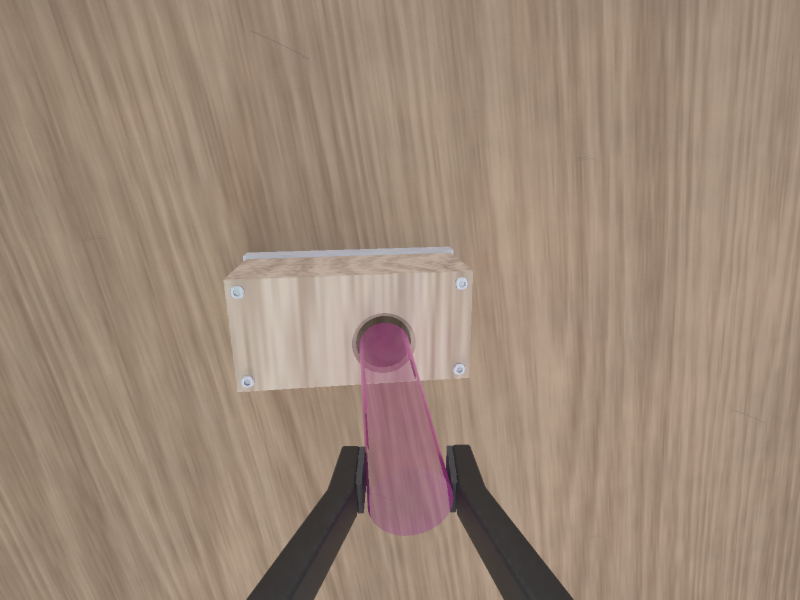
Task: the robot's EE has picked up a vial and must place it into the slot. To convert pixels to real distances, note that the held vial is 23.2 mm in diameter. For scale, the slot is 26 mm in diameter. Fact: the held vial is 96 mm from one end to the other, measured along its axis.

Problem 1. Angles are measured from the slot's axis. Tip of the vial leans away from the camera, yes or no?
No
